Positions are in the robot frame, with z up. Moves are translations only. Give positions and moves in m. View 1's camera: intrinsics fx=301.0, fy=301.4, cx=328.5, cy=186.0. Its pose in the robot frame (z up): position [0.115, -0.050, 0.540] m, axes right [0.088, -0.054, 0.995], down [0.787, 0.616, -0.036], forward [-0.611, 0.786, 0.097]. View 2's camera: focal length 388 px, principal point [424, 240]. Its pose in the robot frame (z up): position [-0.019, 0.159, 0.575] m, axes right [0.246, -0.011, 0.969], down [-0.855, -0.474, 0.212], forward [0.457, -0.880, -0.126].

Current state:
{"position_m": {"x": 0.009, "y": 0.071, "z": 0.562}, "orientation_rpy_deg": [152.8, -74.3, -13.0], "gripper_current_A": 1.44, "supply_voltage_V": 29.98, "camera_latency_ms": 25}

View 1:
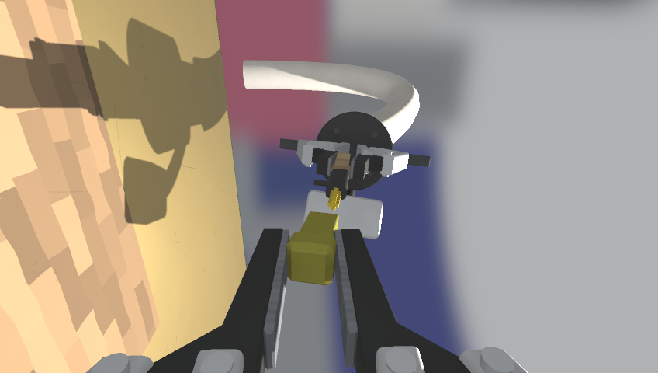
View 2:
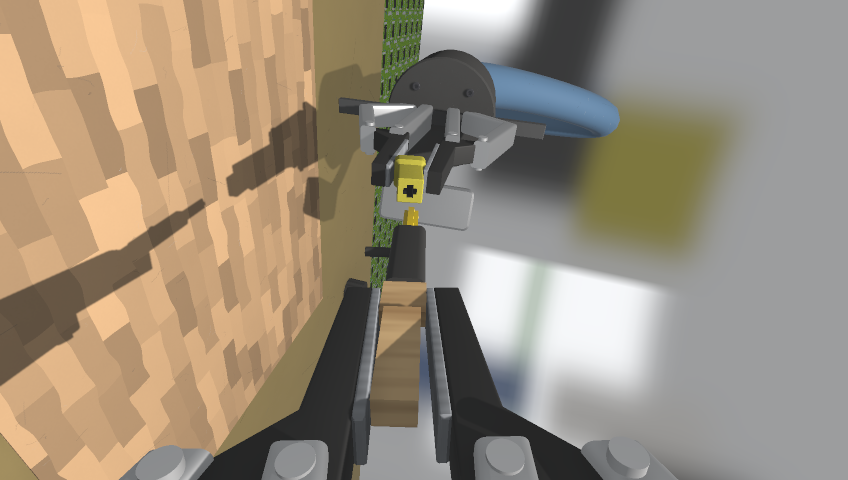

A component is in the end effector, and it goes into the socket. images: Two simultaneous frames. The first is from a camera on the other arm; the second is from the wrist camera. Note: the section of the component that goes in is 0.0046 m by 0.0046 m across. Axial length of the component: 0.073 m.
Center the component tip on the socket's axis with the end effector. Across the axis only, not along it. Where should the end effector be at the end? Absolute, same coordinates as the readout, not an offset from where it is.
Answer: {"x": 0.008, "y": 0.069, "z": 0.562}
